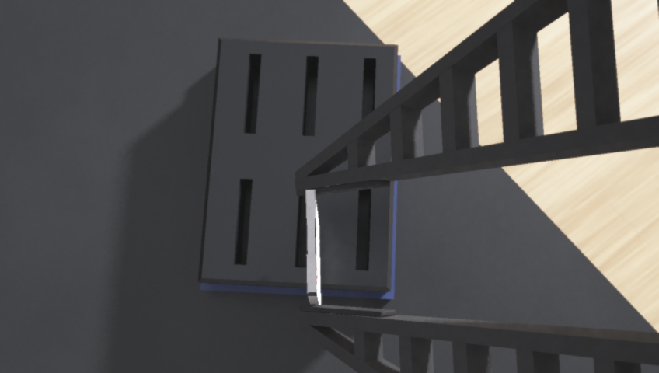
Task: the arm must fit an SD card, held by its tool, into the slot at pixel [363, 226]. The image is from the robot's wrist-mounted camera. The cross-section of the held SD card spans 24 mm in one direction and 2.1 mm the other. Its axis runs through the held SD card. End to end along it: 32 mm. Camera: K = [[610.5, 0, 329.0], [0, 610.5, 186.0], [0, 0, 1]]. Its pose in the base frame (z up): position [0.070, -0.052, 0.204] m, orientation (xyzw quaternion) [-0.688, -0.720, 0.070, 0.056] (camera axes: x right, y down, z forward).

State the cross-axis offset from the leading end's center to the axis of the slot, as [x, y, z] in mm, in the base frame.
[-13.5, 13.0, 0.0]
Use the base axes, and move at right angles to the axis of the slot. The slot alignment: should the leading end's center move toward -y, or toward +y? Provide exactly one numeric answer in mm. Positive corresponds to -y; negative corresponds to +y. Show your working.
Move to the right ≈ 13.6 mm, along [-0.05, 1.00, 0.00]
Move toward the bottom of the picture ≈ -12.9 mm, along [1.00, 0.05, 0.00]
y: 13.6 × 1.0 + -12.9 × 0.05 = 13.0 mm
Answer: -13.0
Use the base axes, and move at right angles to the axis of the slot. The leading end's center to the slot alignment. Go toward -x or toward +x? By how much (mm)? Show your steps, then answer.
Move to the right ≈ 13.6 mm, along [-0.05, 1.00, 0.00]
Move toward the bottom of the picture ≈ -12.9 mm, along [1.00, 0.05, 0.00]
x: 13.6 × -0.05 + -12.9 × 1.0 = -13.6 mm
Answer: 13.6 mm -x
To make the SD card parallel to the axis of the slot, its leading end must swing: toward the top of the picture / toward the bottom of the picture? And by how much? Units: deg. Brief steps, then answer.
Leading end at (316, 268)
30 mm back along its center line: (311, 241)
If it were straight, that would be at (310, 262)
The difference has a component of 21.3 px toward the top of the picture
At about 4.44 px/mm, that's 21.3 / 4.44 = 4.8 mm
Its top leans asin(4.8 / 30) = 9° that way, so its leading end points toward the bottom of the picture
Answer: 9 degrees up
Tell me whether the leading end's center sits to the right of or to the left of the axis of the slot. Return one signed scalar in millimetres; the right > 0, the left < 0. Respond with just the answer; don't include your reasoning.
-13.6
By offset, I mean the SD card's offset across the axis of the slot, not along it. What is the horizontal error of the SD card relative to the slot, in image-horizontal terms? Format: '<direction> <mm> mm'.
left 13.6 mm
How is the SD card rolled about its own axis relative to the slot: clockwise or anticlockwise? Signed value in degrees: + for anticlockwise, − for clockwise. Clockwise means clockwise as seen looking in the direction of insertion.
4
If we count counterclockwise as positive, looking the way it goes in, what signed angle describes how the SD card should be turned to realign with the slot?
-4°
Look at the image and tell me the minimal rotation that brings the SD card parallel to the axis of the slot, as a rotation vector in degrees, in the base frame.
[0, 9, 0]
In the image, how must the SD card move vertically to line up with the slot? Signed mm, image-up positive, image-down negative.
+12.9 mm
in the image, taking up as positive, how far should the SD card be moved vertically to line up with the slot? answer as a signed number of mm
+12.9 mm
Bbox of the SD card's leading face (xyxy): [311, 226, 320, 313]
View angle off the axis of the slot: 7 degrees
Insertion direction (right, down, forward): [0.02, 0.18, 0.98]
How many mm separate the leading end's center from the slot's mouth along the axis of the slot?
Unclear from nearly end-on: roughly 0 to 17 mm. A side view would settle it.
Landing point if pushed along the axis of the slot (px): (317, 270)
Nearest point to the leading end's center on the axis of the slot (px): (365, 221)
